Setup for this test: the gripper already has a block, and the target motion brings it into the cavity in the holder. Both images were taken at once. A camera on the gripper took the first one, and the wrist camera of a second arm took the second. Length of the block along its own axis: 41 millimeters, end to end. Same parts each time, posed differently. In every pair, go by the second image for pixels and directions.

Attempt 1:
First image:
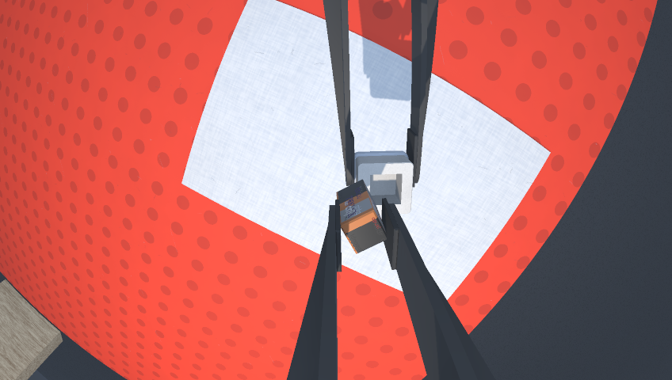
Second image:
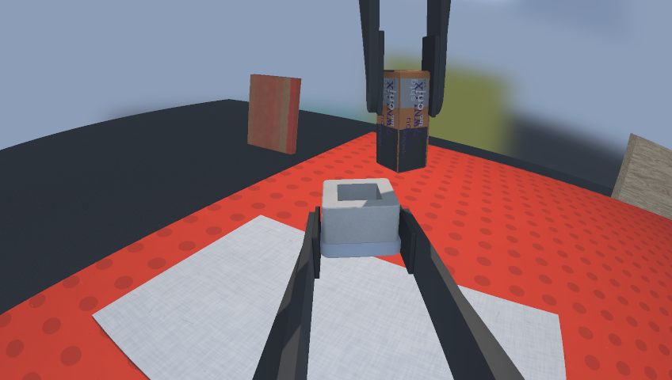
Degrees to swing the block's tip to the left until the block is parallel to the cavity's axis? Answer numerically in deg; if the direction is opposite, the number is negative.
0

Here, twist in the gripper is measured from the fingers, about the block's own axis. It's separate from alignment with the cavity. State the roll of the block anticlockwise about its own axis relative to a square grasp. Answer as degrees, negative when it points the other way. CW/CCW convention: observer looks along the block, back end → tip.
26

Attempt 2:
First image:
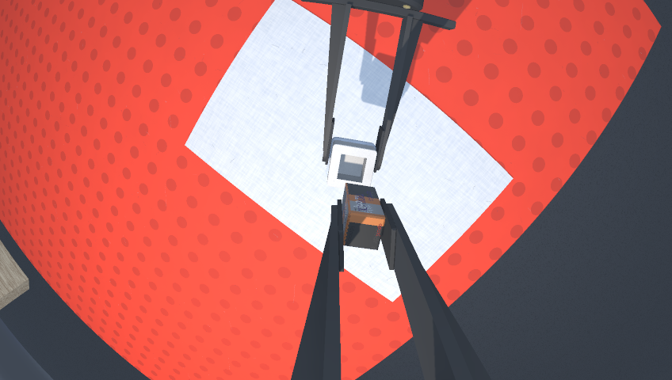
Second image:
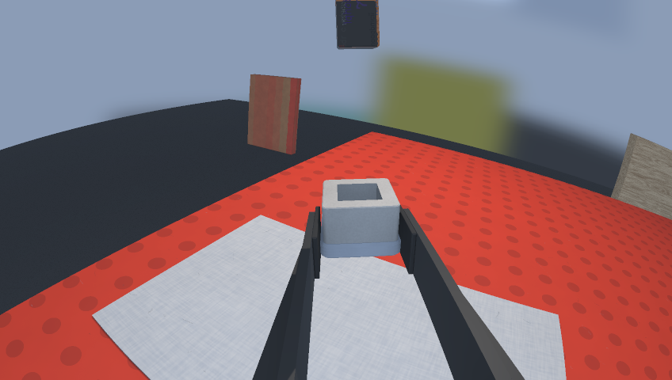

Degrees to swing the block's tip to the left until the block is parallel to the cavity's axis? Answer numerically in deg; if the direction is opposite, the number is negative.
0

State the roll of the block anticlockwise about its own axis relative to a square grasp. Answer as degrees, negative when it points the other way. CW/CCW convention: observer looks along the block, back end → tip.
-11

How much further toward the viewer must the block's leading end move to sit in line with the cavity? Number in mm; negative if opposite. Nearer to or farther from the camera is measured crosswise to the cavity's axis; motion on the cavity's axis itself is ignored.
0.0

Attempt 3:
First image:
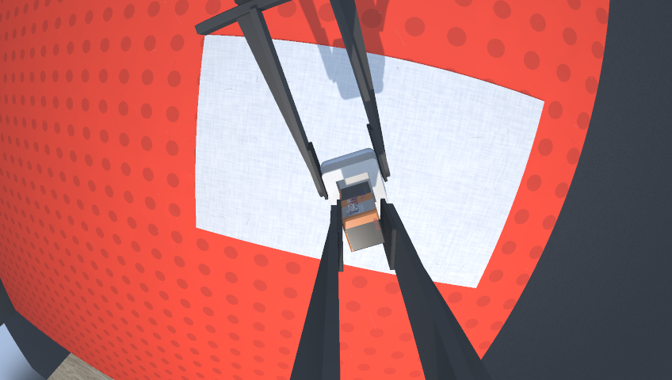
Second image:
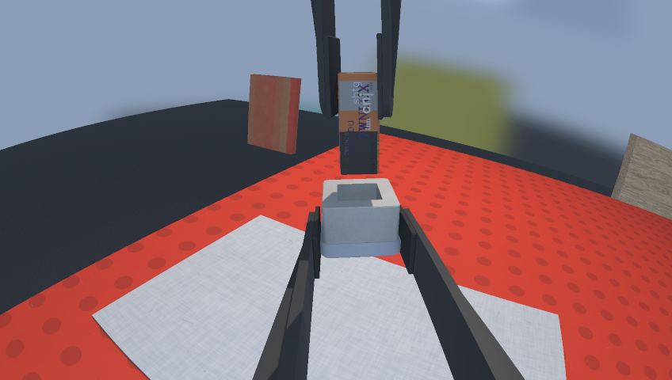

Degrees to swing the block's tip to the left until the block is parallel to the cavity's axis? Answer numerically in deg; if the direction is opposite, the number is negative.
0

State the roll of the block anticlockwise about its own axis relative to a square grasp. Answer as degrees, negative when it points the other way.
16

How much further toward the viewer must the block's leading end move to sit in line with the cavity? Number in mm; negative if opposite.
-0.2

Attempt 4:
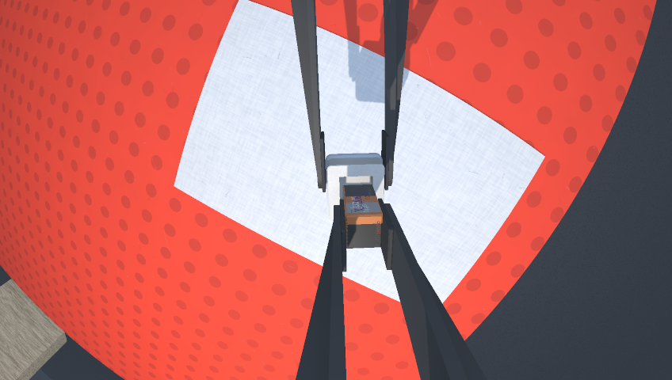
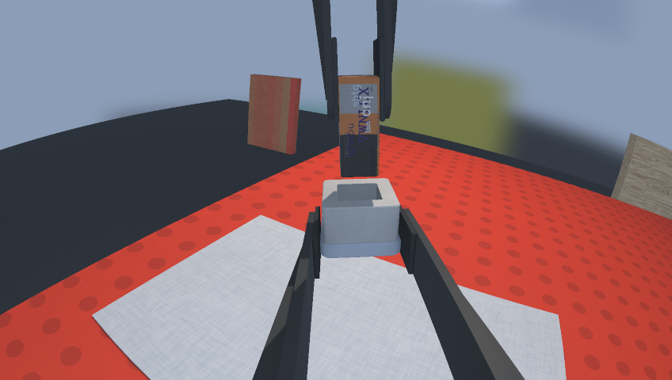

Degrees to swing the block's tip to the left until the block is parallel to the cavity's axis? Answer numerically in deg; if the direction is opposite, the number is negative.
0

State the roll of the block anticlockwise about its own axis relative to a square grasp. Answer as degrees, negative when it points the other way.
0

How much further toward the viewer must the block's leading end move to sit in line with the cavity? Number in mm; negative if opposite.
0.0

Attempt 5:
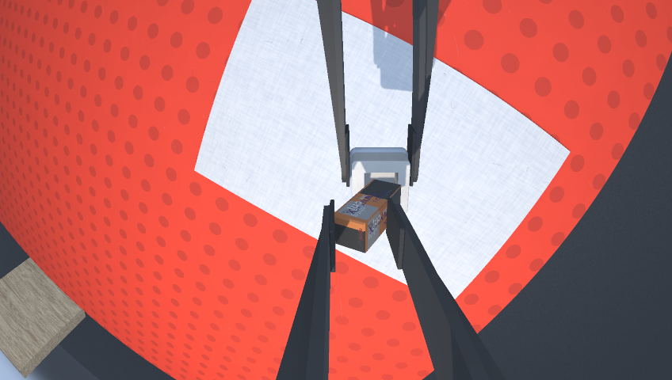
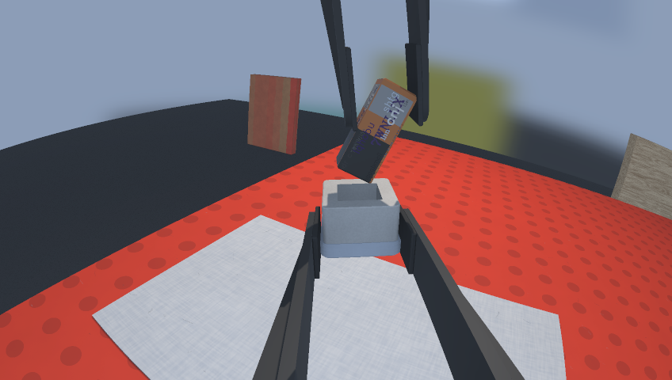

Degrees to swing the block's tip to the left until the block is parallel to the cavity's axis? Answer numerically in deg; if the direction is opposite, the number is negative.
-28

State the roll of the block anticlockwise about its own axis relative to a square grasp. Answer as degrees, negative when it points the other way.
2

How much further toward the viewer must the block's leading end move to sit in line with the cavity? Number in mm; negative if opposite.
-0.9
